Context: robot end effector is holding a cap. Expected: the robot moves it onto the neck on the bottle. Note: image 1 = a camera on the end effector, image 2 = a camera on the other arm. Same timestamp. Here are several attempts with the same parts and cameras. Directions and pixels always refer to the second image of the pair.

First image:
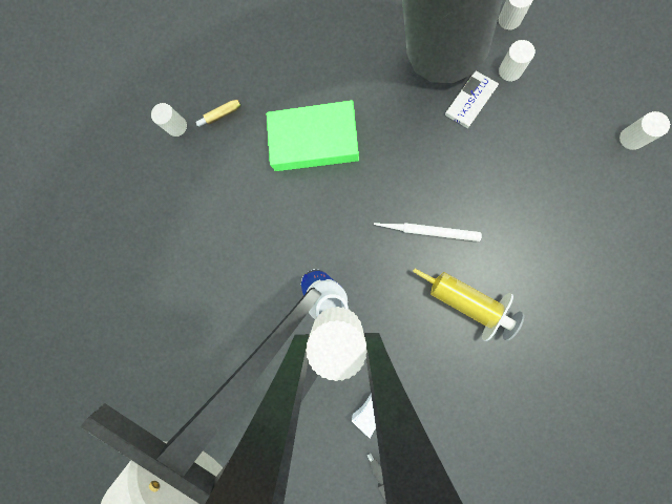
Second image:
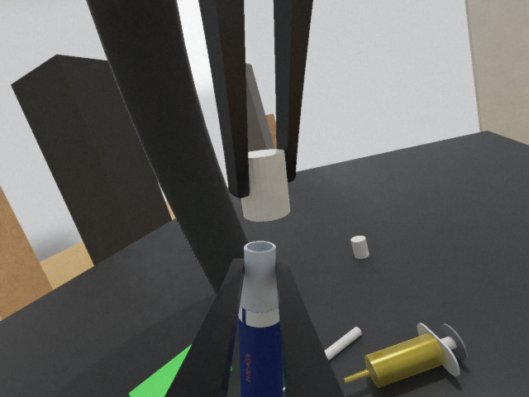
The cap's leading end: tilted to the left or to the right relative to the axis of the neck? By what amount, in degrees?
6.3° right
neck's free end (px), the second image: (259, 246)

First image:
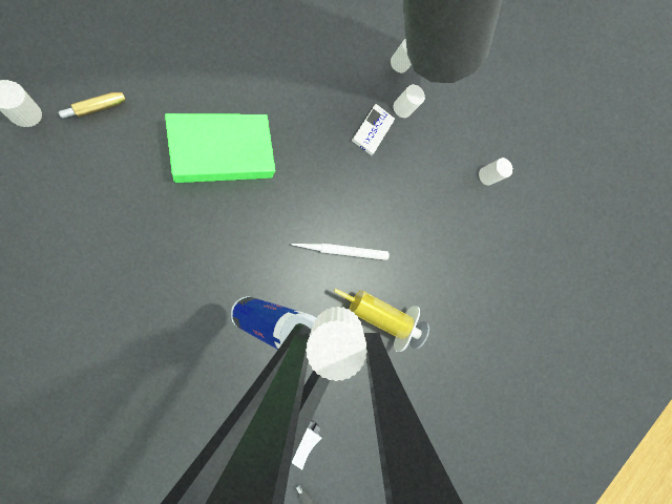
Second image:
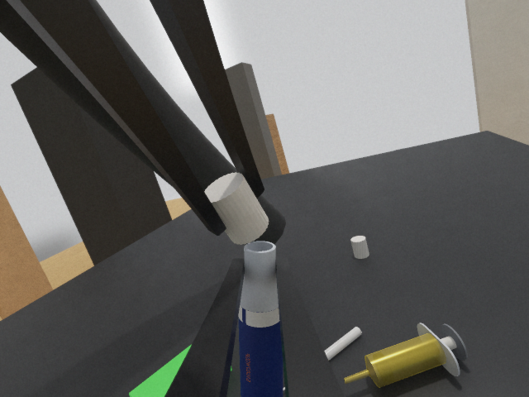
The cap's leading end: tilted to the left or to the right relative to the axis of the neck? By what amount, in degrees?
25.4° right
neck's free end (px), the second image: (259, 246)

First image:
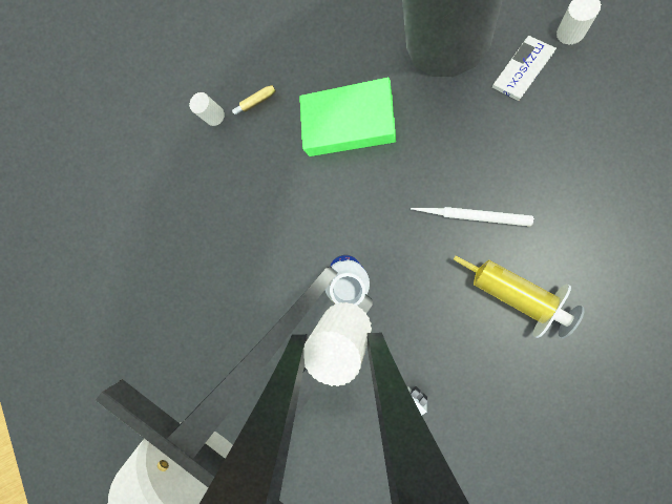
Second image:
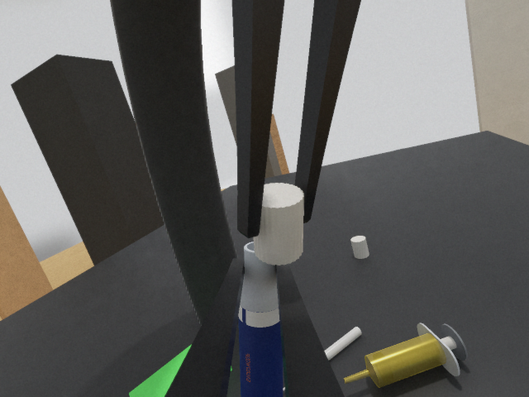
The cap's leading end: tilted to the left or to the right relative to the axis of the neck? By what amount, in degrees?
2.1° right
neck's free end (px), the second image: (259, 246)

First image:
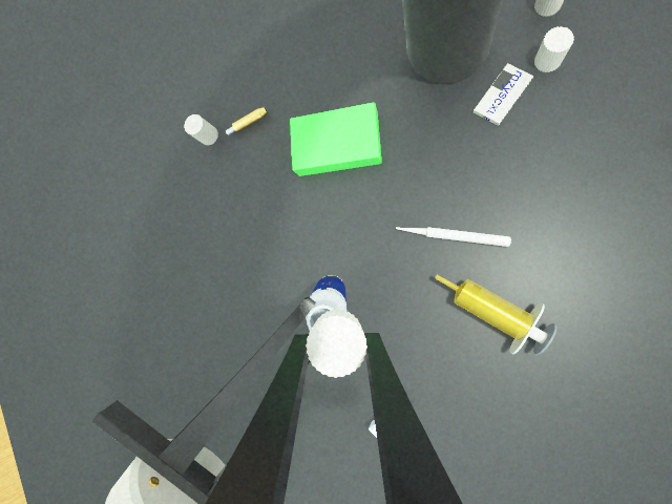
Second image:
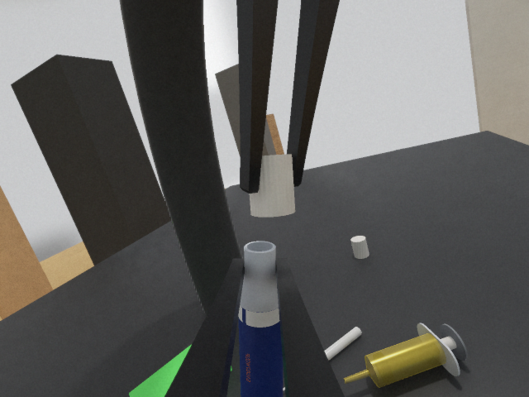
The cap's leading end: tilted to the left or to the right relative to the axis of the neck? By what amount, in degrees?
3.7° right
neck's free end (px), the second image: (259, 246)

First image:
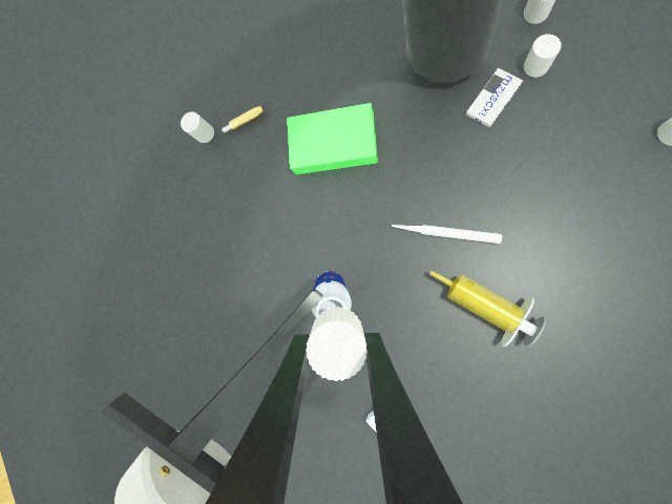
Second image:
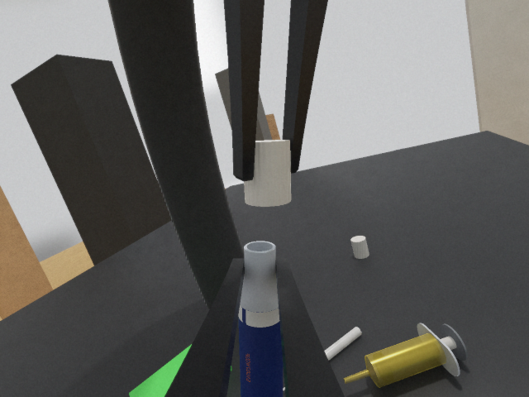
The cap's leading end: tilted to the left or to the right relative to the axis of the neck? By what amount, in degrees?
1.7° right
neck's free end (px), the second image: (259, 246)

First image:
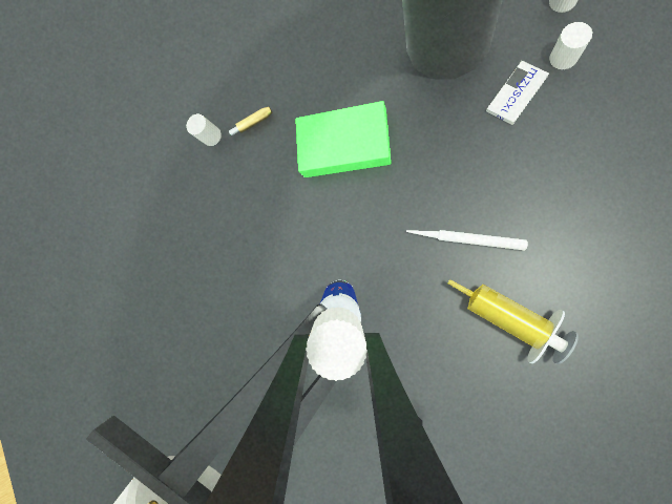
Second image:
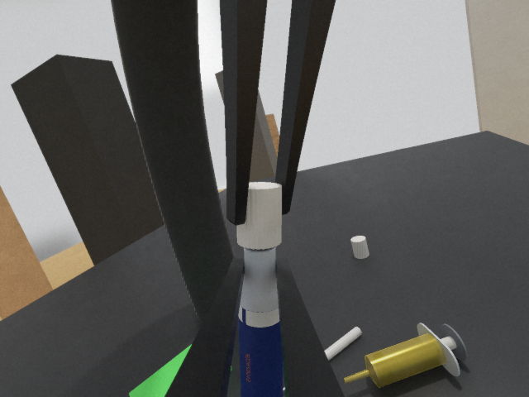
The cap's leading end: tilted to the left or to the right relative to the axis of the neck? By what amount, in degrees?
0.0°
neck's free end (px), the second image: (259, 246)
